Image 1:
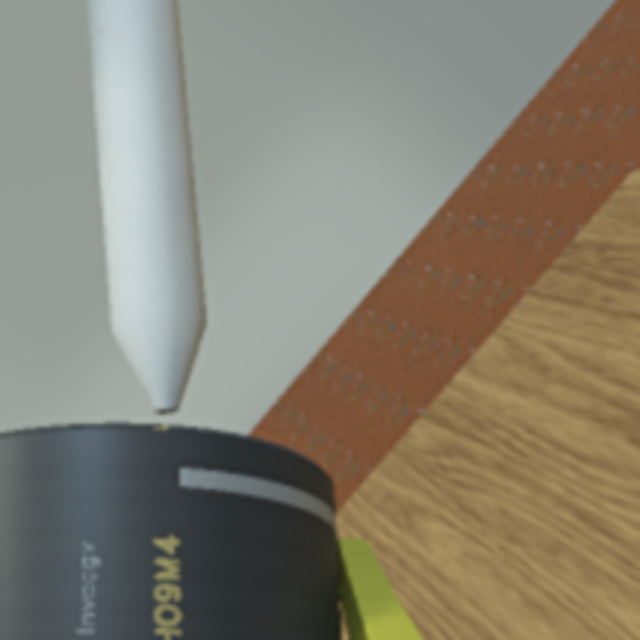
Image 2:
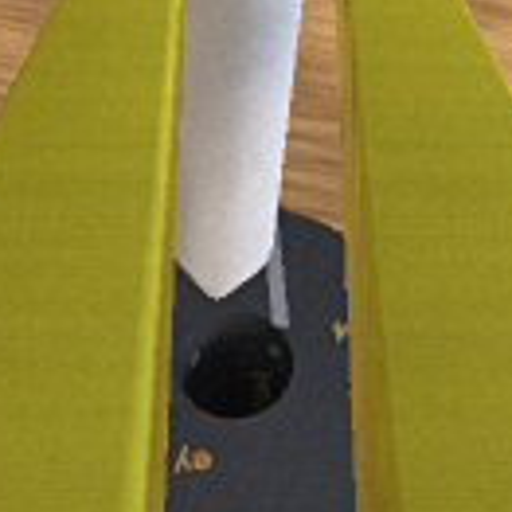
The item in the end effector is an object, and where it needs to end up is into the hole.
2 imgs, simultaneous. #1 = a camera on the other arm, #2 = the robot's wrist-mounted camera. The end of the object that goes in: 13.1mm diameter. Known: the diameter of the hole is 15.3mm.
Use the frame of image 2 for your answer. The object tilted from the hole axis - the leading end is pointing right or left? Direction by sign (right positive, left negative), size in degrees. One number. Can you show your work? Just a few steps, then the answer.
Leading end at [216, 286]
50 mm back along its center line: [237, 45]
If it were straight, that would be at [190, 22]
The difference has a component of 44.9 px right
At about 8.88 px/mm, that's 44.9 / 8.88 = 5.1 mm
Its back end leans asin(5.1 / 50) = 6° that way, so its leading end points left
So: -6

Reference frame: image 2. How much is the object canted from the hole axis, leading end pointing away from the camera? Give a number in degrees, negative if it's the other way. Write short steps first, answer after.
Leading end at [216, 286]
50 mm back along its center line: [237, 45]
If it were straight, that would be at [190, 22]
The difference has a component of 25.4 px toward the camera
At about 6.76 px/mm, that's 25.4 / 6.76 = 3.8 mm
Its back end leans asin(3.8 / 50) = 4° that way, so its leading end points away from the camera
So: 4

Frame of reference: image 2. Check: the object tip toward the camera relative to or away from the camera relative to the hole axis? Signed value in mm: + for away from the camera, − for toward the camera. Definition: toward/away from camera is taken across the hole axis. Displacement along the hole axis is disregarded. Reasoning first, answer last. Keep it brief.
Image 2: leading end at [216, 286], hole at [235, 364]
Image 1: leading end at [166, 411], hole at [134, 484]
Let g be the gap along the axis, d the offset away from image 2's camera, and s the offset to the right in image 2
s ≈ -1.4 mm
In image 2 it looks 9.5 mm out along the axis: 0.53 g + 0.85 d = 9.5
In image 1 it looks 9.9 mm out along the axis: 0.96 g - 0.01 d + 0.28 s = 9.9
Solving: g = 10.8 mm, d = 4.5 mm
So: 4.5
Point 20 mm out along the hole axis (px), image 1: [133, 343]
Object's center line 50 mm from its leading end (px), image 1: [138, 71]
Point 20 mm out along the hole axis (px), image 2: [226, 272]
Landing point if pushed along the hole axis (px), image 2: [221, 335]
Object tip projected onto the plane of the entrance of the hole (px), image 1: [167, 488]

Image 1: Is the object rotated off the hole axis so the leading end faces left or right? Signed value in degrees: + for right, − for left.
4
